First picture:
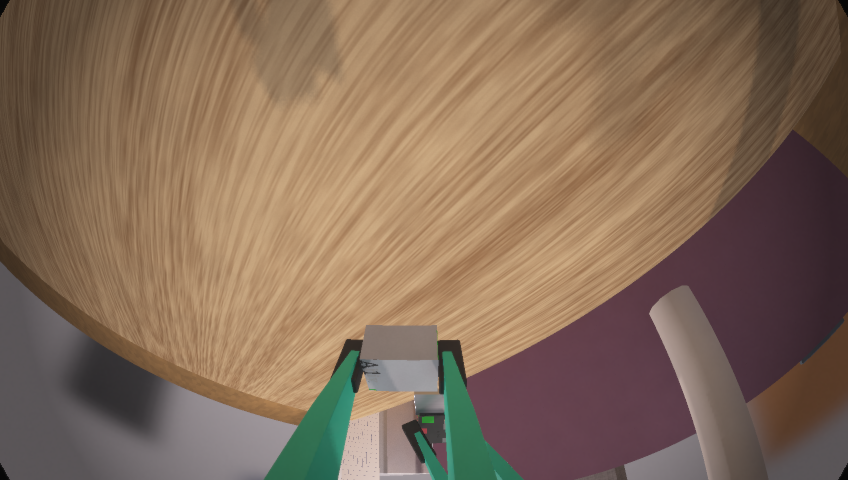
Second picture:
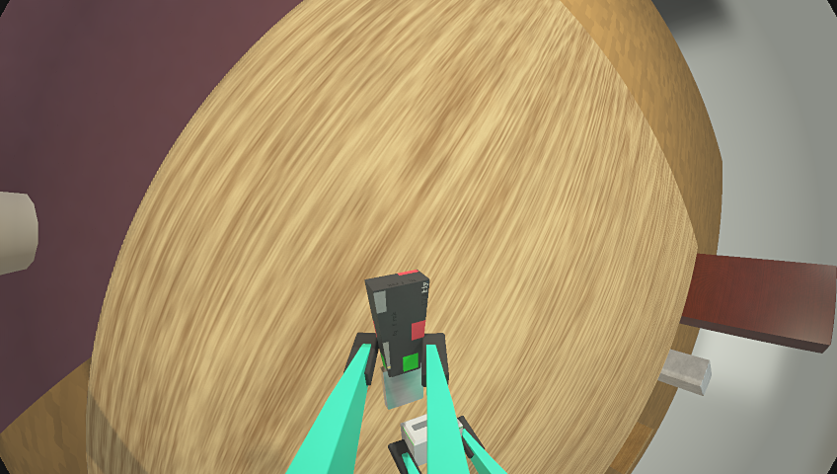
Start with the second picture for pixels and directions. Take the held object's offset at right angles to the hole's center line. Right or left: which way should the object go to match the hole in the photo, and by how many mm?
Right, 13.6 mm
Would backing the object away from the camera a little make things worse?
No
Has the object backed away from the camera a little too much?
No
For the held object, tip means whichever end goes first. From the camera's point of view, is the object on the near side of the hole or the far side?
The near side.
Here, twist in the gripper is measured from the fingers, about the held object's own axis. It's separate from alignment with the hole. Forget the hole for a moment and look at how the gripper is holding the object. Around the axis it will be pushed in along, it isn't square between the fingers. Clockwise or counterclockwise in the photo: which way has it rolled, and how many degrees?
counterclockwise, 27 degrees
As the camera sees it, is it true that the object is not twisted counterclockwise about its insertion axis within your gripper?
No
